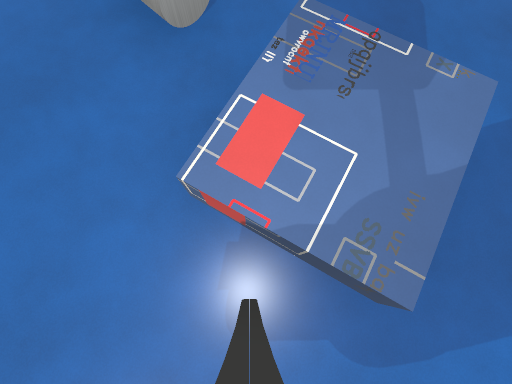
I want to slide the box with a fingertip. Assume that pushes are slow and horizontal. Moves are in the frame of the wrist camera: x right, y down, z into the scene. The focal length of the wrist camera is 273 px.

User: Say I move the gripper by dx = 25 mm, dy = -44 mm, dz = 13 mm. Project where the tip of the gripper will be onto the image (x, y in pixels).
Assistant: (300, 207)

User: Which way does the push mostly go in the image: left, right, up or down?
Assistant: up

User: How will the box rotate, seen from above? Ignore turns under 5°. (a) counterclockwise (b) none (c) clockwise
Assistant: b
